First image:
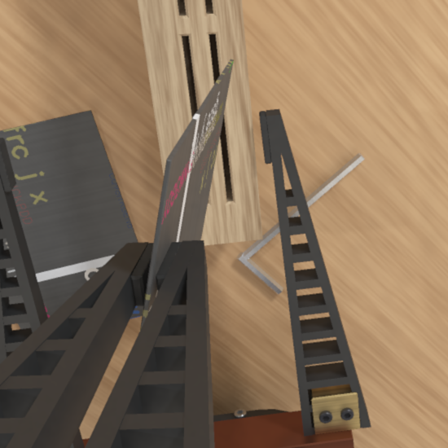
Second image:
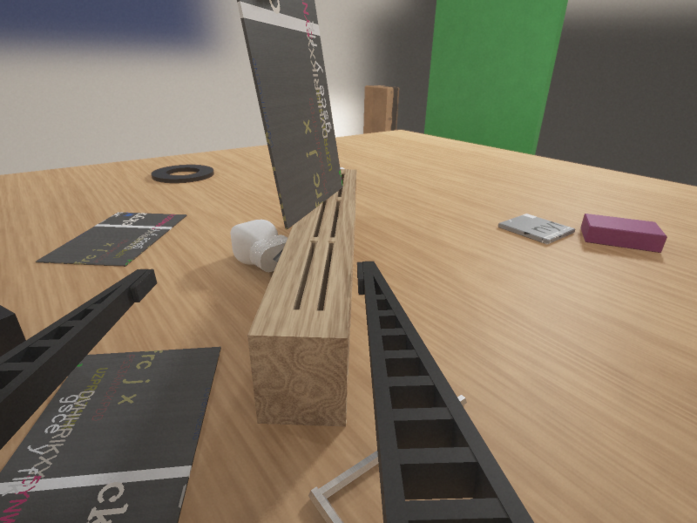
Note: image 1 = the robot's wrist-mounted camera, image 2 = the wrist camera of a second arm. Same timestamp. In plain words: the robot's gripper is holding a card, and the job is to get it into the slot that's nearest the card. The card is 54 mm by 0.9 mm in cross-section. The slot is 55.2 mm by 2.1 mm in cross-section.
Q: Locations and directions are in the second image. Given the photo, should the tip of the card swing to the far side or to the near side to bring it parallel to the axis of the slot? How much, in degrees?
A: 5.2 degrees to the far side

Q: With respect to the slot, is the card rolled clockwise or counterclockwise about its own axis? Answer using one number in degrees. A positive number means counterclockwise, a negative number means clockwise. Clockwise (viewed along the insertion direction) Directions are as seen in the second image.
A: -15.4

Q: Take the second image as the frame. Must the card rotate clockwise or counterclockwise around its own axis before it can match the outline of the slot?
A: Counterclockwise

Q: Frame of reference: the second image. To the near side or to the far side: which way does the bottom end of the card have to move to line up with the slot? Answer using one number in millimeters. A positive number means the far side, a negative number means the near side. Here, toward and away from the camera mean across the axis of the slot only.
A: -1

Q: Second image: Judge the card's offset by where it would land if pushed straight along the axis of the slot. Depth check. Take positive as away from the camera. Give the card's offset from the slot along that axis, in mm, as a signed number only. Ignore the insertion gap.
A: +1

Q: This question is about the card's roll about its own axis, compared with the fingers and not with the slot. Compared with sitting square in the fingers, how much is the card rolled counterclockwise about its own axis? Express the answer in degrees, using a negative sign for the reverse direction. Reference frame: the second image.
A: -15.4
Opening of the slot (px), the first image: [221, 122]
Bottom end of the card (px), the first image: [215, 152]
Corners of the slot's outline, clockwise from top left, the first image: [208, 35], [215, 35], [233, 201], [226, 201]
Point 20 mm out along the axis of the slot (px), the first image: [224, 146]
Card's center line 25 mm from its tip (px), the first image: [201, 182]
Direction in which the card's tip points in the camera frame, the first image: [0.00, -0.40, 0.92]
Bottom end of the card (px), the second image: [318, 205]
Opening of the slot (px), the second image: [326, 270]
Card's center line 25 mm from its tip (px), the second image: [306, 133]
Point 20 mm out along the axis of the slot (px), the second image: [326, 221]
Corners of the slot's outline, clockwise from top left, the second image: [328, 242], [333, 242], [323, 309], [316, 308]
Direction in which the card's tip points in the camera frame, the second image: [0.15, 0.92, 0.37]
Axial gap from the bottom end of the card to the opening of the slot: 26 mm
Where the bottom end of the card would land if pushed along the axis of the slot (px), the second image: [319, 269]
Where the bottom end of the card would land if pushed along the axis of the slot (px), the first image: [212, 121]
